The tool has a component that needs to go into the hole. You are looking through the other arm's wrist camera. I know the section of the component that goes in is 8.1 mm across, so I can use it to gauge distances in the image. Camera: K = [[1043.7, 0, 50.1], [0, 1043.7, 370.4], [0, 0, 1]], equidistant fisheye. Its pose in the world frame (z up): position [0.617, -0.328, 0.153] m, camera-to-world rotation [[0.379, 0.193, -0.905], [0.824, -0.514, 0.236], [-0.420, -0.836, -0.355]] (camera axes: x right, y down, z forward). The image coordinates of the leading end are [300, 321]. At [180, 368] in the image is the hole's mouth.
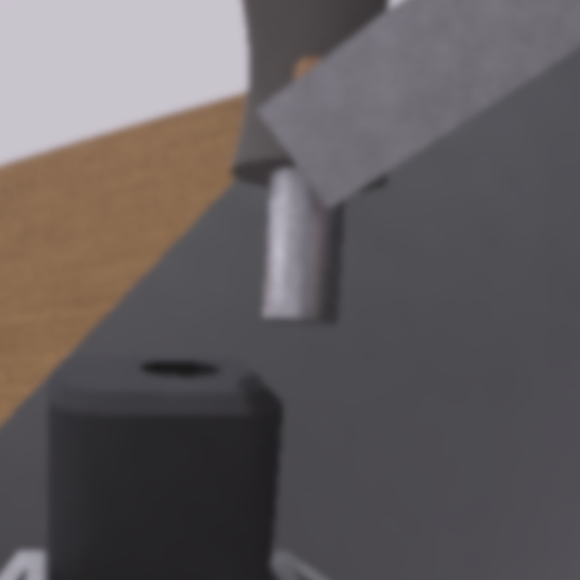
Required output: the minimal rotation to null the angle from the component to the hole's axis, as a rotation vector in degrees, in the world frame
[9, 9, -5]
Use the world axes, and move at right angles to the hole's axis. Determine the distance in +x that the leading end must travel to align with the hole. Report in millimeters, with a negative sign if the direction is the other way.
-11.0
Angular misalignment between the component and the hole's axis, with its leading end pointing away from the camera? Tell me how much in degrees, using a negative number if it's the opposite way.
-13
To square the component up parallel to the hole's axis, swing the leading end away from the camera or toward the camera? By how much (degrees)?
Away, 13 degrees
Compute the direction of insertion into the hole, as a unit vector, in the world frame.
[0.00, -0.46, -0.89]
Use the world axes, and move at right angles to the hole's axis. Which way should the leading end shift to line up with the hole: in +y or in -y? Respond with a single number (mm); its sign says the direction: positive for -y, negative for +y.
7.5
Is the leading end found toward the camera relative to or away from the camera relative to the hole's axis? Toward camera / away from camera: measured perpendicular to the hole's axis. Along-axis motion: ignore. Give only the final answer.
Toward
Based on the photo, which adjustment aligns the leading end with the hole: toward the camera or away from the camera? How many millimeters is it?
Away, 4.6 mm
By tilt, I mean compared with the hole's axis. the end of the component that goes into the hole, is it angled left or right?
left
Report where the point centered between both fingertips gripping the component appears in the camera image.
[286, 159]
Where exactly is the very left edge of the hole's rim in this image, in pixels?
[139, 366]
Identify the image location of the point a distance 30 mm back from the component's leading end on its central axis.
[313, 53]
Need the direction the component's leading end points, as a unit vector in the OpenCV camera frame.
[-0.08, 1.00, -0.02]
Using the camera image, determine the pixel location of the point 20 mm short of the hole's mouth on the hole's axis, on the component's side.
[185, 190]
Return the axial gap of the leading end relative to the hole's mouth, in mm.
6.6 mm
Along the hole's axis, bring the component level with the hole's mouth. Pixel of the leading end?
[297, 382]
